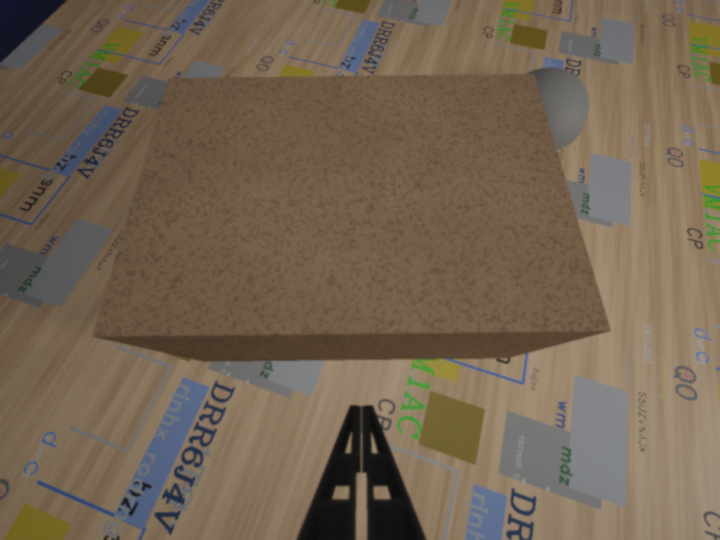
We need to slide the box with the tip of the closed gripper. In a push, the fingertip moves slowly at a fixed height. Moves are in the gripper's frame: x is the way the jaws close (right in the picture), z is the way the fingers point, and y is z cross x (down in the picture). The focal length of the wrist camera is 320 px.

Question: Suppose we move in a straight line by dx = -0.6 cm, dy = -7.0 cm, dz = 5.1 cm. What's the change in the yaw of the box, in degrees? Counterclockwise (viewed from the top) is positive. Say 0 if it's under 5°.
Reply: 0

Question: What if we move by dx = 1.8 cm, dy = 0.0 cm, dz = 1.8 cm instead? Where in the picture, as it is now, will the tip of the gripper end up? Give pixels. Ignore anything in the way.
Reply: (404, 382)

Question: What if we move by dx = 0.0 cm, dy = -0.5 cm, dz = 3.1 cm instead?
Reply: (361, 355)

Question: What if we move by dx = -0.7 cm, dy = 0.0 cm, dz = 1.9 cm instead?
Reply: (345, 382)

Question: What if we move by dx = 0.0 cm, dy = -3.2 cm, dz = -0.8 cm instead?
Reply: (361, 342)

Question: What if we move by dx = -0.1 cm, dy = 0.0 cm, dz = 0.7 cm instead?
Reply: (358, 400)

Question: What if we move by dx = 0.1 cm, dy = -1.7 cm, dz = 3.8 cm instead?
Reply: (364, 324)
